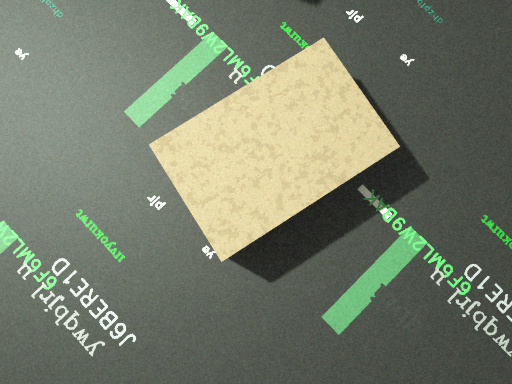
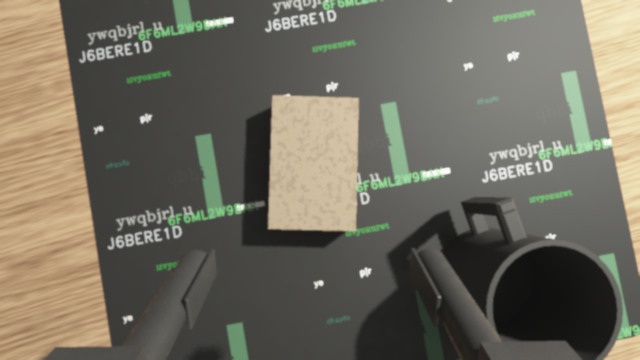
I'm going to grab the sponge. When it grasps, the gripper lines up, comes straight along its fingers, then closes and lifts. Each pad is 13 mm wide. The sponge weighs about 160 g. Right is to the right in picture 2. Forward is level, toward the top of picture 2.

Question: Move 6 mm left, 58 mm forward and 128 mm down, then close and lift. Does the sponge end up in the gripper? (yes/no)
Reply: yes
